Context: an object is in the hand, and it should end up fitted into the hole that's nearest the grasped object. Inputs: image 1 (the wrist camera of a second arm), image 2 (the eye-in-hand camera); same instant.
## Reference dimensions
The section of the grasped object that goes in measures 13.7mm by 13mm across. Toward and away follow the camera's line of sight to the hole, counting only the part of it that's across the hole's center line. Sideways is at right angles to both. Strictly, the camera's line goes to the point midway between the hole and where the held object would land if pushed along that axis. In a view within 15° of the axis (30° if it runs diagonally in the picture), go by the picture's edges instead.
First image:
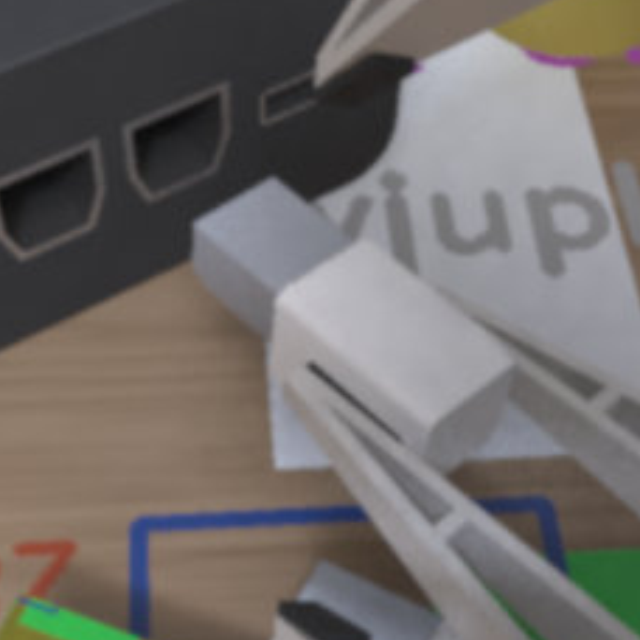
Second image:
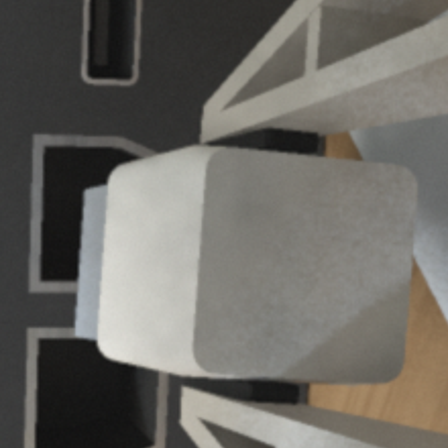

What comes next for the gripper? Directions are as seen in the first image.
Tilt the object's tail end 8 degrees left and 4 degrees towards the camera, pivoting on its tip. Roll it 4 degrees counterclockwise, as seen from its tail end. Move the object 2.5 mm right and 1.3 mm away from the camera. Then push it straight in.
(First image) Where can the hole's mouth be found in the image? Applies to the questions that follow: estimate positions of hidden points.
(179, 146)
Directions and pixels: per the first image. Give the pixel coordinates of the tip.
(231, 234)
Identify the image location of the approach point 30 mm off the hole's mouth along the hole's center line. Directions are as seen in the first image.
(298, 284)
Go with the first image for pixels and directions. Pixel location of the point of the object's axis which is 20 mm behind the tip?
(334, 322)
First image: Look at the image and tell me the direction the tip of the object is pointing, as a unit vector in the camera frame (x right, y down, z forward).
[-0.68, -0.62, 0.40]
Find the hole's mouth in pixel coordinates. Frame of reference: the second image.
(104, 215)
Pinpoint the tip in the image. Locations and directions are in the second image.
(145, 268)
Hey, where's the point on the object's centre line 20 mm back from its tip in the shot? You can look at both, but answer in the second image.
(209, 268)
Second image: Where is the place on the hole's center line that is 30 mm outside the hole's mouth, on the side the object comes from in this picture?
(183, 257)
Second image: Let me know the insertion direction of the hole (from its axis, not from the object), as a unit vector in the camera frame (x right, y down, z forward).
[-0.27, -0.21, 0.94]
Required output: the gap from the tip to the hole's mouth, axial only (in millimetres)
18.1
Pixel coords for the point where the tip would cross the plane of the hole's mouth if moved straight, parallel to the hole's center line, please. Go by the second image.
(102, 241)
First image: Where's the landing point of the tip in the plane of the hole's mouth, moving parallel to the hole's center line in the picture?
(162, 153)
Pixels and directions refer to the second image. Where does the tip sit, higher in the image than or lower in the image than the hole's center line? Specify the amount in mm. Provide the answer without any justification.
2.5 mm lower
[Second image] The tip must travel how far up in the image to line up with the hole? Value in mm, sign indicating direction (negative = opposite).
2.5
